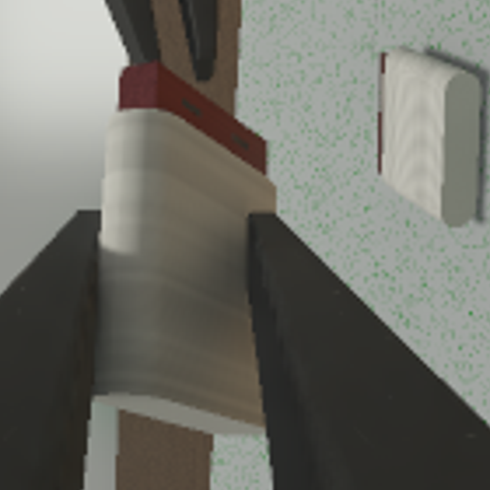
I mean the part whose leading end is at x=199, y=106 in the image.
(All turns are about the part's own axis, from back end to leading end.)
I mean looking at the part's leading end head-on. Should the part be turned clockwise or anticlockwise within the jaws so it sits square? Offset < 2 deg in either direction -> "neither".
anticlockwise

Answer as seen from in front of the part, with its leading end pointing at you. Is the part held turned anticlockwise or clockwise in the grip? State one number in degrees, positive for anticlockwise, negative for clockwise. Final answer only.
-31

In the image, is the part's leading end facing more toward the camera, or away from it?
away
